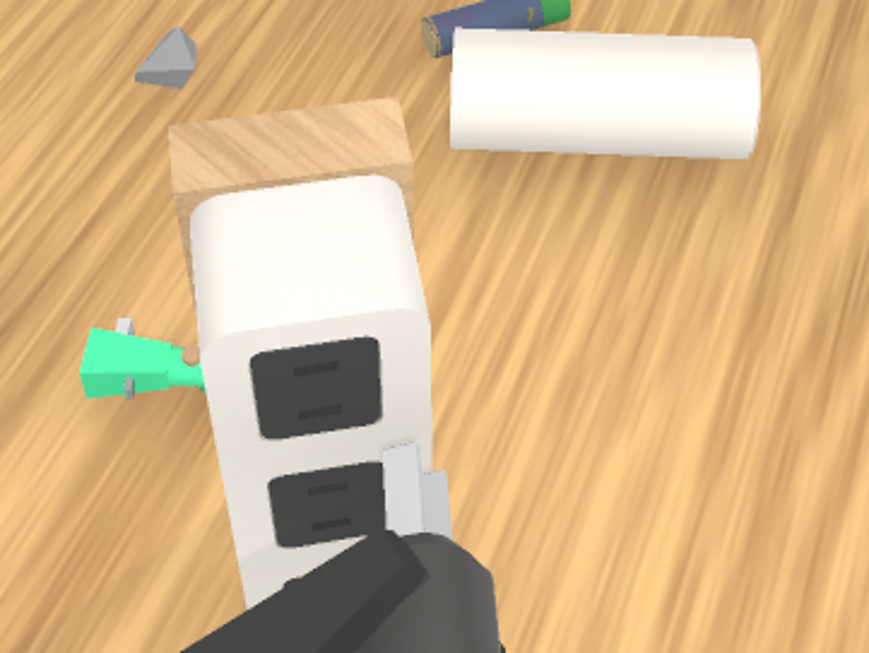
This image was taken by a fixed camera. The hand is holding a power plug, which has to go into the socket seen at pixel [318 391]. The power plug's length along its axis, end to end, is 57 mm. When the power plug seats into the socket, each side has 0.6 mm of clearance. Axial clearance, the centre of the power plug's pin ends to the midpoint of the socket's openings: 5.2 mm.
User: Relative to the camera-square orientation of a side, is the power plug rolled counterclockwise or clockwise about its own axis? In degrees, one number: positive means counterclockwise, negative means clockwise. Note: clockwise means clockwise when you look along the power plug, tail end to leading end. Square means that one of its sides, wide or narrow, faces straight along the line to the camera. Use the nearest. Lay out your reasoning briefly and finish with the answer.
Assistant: Across its leading end, its midline runs from [398, 464] to [431, 455]
Square to the camera, that would run from [397, 461] to [432, 458]
So it's rolled about 21° counterclockwise
Answer: 21

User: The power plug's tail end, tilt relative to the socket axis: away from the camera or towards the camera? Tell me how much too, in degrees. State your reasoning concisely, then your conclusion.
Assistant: If it were straight, the power plug would be seen about 59° from end-on
It's seen about 65° from end-on
Its tail end leans 65 - 59 = 6° away from the camera, so its leading end points towards the camera
Answer: away, 6 degrees

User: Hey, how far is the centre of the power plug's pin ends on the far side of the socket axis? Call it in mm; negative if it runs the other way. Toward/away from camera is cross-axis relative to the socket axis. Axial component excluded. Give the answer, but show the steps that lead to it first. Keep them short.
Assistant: Leading end at [415, 459], socket at [318, 391]
Gap along the axis ≈ 5.2 mm
Pushed straight in, it lands at [410, 434]
Its miss has a component of 59.9 px away from the camera
Scale that way ≈ 3.22 px/mm
Offset = 59.9 / 3.22 = 18.6 mm
Answer: 18.6

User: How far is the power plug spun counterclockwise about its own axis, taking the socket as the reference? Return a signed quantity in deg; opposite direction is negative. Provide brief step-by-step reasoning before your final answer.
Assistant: Across its leading end, its midline runs from [398, 464] to [431, 455]
Matched to the socket, that would run from [397, 461] to [432, 458]
So it's rolled about 23° counterclockwise
Answer: 23

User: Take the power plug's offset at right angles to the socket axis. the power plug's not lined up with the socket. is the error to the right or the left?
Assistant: to the right

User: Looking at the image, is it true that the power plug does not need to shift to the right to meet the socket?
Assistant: Yes

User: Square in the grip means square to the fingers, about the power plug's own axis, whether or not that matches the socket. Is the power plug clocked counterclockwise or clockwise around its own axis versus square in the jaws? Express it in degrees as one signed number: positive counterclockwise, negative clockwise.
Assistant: 0

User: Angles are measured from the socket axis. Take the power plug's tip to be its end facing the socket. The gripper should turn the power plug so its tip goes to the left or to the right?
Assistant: So the tip goes to the left.

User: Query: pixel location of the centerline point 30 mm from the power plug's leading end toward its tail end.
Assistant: [427, 631]

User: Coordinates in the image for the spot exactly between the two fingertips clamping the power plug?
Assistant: [452, 592]

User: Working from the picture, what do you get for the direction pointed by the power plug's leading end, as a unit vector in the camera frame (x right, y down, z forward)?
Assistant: [-0.09, -0.77, 0.63]

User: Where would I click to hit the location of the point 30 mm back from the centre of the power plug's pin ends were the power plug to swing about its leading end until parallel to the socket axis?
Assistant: [445, 621]

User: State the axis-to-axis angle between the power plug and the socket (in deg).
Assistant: 8 degrees
